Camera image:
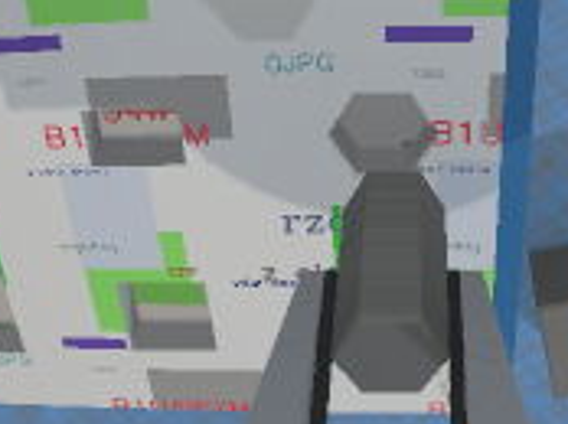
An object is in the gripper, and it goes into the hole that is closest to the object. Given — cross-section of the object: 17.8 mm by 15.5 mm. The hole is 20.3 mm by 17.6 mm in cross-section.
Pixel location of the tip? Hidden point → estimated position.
[394, 206]
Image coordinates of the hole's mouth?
[381, 135]
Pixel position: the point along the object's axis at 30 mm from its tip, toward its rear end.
[391, 320]
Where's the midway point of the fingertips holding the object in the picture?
[392, 279]
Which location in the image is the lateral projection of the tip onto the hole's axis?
[378, 187]
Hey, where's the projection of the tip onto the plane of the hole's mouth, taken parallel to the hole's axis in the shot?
[396, 153]
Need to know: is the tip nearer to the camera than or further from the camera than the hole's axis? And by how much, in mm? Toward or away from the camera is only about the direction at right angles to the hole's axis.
further, 3.8 mm
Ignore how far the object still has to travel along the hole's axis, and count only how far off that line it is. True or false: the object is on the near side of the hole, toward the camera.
False
